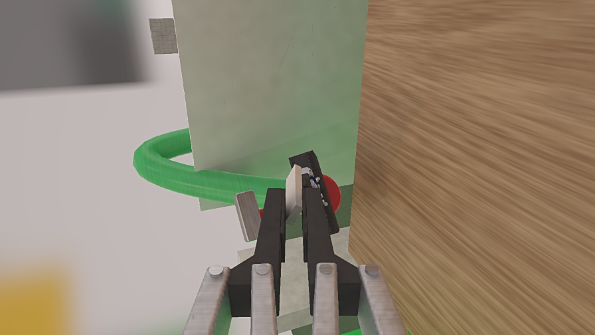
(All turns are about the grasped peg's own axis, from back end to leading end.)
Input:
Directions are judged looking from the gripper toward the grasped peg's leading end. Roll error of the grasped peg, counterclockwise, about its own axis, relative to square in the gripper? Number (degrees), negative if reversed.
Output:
-28
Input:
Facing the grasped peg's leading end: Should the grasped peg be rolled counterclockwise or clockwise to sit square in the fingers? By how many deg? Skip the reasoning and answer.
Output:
clockwise, 28 degrees
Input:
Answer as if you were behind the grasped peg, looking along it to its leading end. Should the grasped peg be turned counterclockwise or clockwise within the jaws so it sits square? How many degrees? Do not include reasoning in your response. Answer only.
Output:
counterclockwise, 28 degrees
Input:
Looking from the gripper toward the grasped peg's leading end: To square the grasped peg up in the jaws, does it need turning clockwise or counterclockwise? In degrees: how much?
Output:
counterclockwise, 28 degrees
